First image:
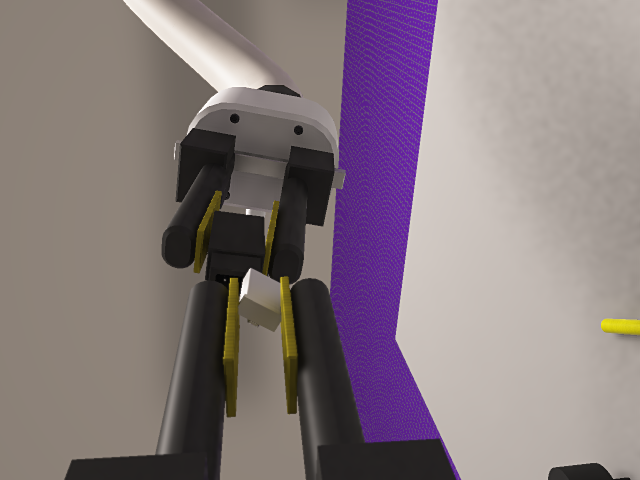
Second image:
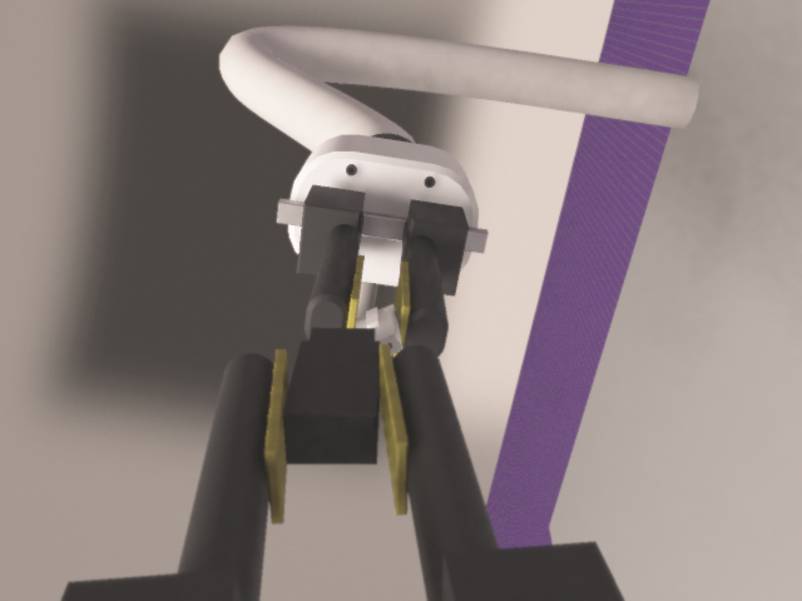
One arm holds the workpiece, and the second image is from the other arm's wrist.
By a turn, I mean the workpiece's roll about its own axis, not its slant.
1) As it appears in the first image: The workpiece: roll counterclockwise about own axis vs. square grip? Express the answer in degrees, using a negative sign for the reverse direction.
-30.4

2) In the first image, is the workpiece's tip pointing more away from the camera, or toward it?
Away
